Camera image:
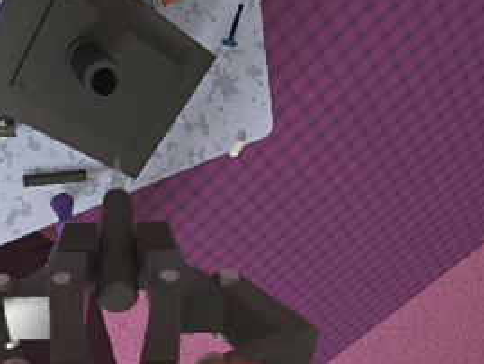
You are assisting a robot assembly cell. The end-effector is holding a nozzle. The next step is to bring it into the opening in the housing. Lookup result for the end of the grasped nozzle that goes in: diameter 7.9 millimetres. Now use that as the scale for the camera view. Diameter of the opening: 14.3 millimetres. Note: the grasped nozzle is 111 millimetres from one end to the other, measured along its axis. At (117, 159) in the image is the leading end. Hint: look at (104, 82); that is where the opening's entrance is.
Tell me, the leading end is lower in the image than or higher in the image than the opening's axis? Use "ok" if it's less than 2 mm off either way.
lower
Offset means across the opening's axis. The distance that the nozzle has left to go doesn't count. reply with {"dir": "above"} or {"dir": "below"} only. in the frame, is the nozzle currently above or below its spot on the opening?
{"dir": "below"}
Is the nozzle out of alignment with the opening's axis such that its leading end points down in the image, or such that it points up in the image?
down
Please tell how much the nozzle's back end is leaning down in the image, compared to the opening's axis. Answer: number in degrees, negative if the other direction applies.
-5
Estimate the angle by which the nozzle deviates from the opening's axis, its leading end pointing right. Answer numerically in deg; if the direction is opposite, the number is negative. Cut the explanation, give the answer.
13
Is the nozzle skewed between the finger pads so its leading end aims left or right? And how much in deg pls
0°
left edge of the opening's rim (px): (90, 83)
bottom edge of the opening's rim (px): (104, 95)
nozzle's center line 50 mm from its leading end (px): (117, 202)
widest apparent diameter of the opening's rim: 28 px
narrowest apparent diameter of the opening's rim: 26 px
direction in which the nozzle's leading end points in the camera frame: [-0.04, -0.47, 0.88]
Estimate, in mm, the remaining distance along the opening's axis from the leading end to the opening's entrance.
Can't tell exactly at this size: about 18 to 43 mm. A closer look would settle it.
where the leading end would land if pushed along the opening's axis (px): (103, 135)
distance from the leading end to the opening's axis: 29.4 mm
